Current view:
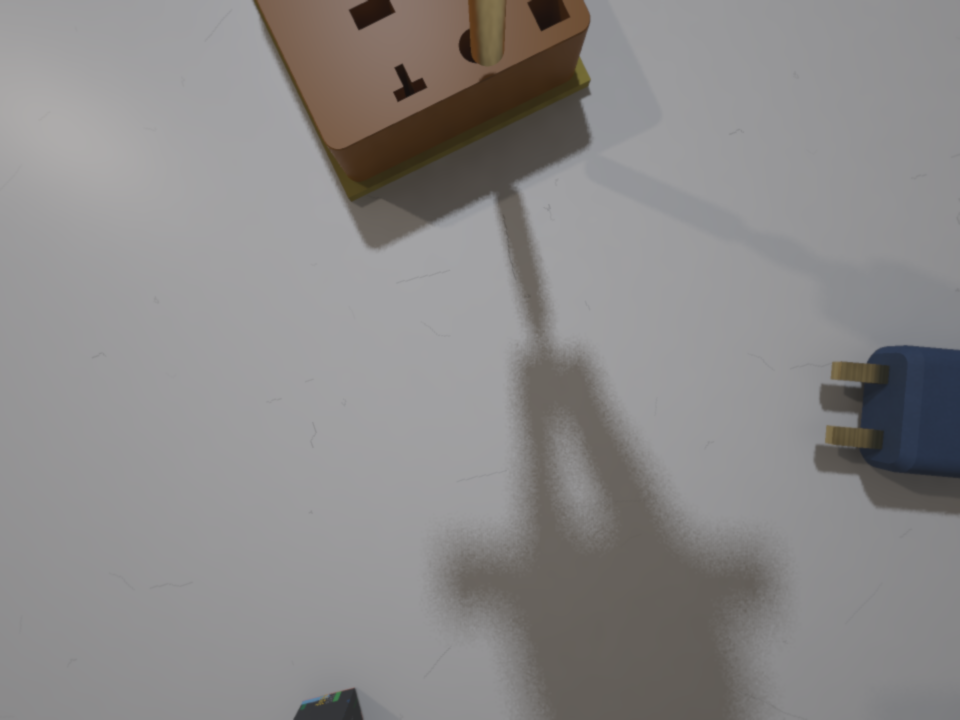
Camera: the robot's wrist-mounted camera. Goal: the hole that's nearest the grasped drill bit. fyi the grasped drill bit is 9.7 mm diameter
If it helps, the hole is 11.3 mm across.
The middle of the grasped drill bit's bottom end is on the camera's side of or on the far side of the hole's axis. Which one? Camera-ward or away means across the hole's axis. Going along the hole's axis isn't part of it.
camera's side

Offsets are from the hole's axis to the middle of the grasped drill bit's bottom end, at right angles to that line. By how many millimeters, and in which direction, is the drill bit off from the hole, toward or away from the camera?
7.0 mm toward the camera

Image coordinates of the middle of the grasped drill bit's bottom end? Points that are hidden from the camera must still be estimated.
(487, 52)

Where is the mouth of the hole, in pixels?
(476, 45)

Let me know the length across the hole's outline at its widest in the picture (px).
37

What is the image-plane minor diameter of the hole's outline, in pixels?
36

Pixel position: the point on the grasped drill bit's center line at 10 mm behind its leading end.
(487, 25)

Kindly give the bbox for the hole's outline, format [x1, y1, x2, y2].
[458, 26, 495, 63]

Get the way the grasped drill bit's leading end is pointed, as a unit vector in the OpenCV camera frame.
[0.04, 0.03, 1.00]

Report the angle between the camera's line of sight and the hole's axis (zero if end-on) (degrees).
36

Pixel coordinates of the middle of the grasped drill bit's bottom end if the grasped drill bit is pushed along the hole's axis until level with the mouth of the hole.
(487, 67)

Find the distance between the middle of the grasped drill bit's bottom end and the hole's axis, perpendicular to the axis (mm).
7.7
